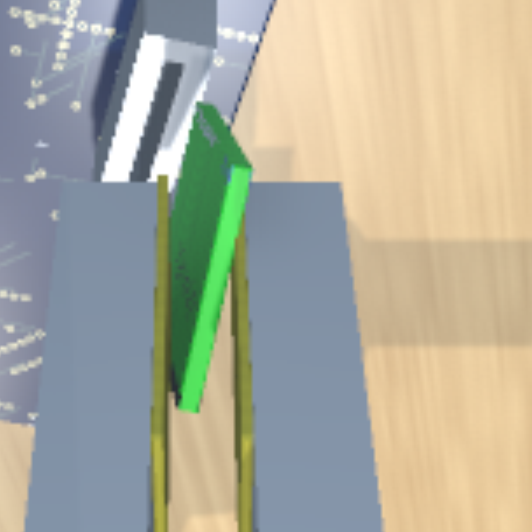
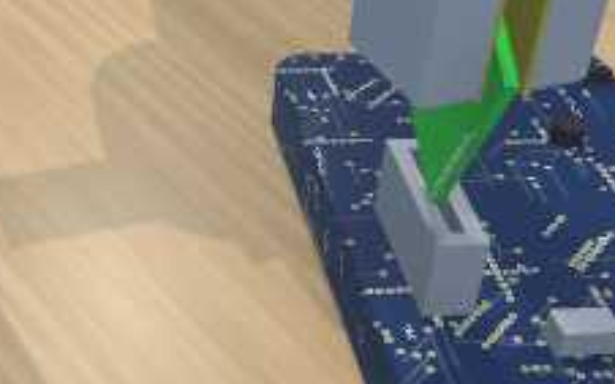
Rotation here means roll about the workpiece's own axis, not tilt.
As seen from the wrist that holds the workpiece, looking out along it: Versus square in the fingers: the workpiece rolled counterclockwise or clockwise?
Clockwise
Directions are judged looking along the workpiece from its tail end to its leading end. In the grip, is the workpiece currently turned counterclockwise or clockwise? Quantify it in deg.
12.6 degrees clockwise
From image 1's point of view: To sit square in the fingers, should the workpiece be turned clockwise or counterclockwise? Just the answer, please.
Counterclockwise
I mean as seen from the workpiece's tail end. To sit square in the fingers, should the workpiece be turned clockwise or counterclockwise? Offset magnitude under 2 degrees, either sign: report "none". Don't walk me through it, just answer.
Counterclockwise
